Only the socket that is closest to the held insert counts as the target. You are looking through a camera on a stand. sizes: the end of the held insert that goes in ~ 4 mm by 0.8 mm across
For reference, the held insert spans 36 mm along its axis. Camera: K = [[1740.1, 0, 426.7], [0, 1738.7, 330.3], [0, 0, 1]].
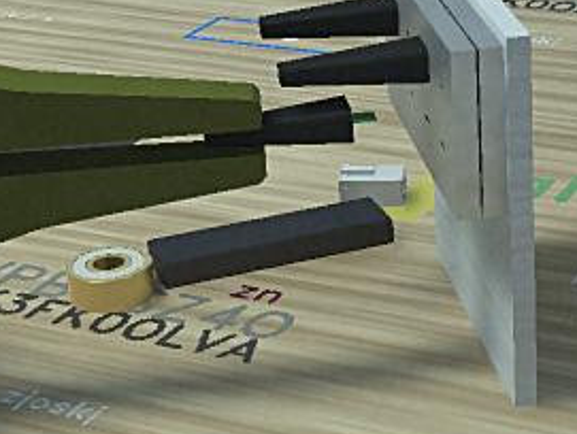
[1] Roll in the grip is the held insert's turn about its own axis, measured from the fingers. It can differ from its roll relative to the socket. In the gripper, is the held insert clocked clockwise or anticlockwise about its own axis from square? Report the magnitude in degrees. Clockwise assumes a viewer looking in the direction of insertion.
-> Can't tell exactly from this view: somewhere between 9.0° clockwise and 43.0° anticlockwise. A closer look or another angle would help.
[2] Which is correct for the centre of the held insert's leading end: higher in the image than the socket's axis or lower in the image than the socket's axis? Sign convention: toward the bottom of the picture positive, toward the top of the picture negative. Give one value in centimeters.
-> -0.2
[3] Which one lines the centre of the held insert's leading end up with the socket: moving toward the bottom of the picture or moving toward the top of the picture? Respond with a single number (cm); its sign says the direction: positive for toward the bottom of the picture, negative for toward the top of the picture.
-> +0.2
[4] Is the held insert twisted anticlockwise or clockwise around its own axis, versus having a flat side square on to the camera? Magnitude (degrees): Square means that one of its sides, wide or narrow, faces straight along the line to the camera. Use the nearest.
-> Can't tell exactly from this view: probably between 40.0° clockwise and 12.0° anticlockwise. A closer look or another angle would help.
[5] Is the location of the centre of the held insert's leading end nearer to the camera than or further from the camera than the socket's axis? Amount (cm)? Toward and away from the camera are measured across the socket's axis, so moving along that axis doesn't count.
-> Hard to tell from this view: somewhere between 0.6 cm nearer and 0.5 cm further. A closer look or another angle would help.
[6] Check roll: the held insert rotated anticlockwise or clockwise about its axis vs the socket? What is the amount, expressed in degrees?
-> Can't tell exactly from this view: somewhere between 8.0° clockwise and 43.0° anticlockwise. I'd look again from closer, or from another side.
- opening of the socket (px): (426, 118)
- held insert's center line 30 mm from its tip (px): (231, 132)
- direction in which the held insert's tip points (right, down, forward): [0.98, -0.13, 0.16]
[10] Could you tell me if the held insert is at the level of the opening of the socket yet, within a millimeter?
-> no
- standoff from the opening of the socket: 1.1 cm
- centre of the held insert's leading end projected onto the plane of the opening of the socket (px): (426, 110)
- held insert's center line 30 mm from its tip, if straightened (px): (231, 132)
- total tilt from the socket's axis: 0.0°
